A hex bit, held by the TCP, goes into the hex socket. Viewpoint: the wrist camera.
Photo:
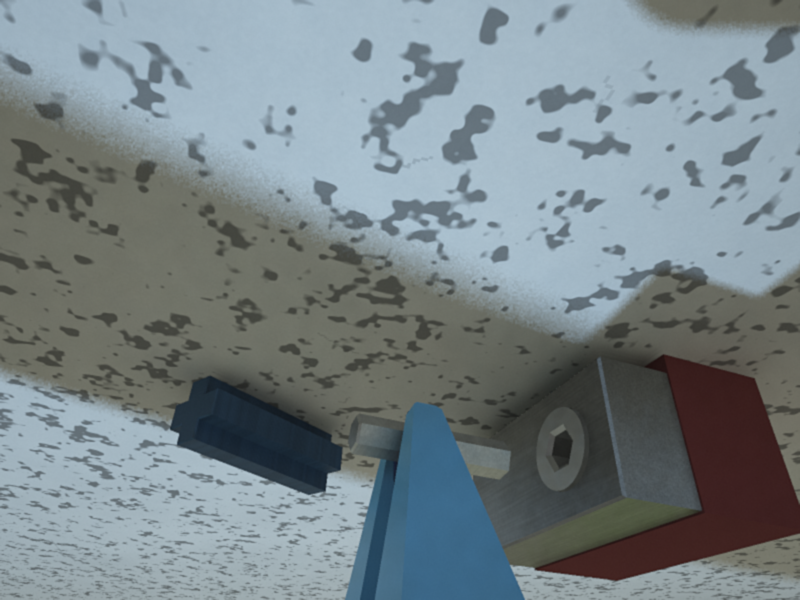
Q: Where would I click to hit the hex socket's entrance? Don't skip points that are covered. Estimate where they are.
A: (558, 448)
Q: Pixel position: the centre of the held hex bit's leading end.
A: (503, 460)
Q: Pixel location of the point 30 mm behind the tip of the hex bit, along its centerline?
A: (359, 434)
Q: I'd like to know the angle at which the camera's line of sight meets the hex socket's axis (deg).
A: 57°
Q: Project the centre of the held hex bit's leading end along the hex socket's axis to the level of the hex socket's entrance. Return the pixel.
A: (554, 470)
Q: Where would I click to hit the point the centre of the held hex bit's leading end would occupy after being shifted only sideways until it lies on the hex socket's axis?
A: (508, 438)
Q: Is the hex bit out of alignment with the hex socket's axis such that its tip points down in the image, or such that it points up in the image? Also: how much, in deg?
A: 0°
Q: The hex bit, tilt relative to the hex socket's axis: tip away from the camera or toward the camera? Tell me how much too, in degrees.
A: 0°
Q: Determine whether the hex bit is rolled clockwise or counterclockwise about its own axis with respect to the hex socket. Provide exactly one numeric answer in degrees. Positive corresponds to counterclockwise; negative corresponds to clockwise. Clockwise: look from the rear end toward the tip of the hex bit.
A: 9
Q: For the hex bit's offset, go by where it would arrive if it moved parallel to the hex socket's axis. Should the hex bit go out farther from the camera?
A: No
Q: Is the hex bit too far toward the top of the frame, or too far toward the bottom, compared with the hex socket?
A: Too far toward the bottom
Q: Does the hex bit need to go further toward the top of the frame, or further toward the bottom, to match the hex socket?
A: Further toward the top
